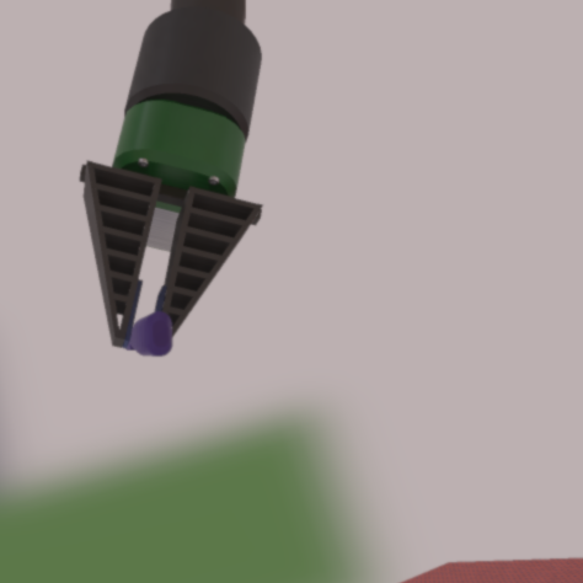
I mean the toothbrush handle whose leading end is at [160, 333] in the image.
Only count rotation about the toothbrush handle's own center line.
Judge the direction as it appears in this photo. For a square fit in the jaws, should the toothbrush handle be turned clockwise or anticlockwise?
Clockwise
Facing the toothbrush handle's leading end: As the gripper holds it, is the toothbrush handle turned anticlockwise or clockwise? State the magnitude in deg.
Anticlockwise, 17°
